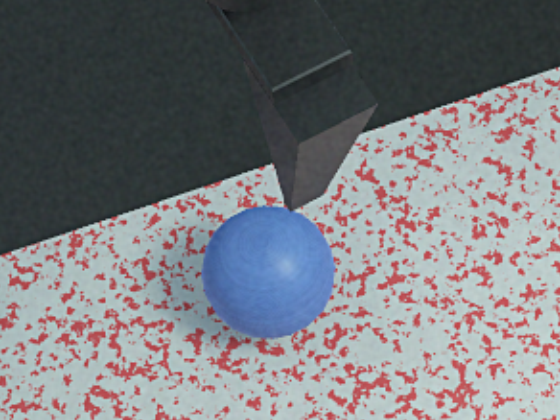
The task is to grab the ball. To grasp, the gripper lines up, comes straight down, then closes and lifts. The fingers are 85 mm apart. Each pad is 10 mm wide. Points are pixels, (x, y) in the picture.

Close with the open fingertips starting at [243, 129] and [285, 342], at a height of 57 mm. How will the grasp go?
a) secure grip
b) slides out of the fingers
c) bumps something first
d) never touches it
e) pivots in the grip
d
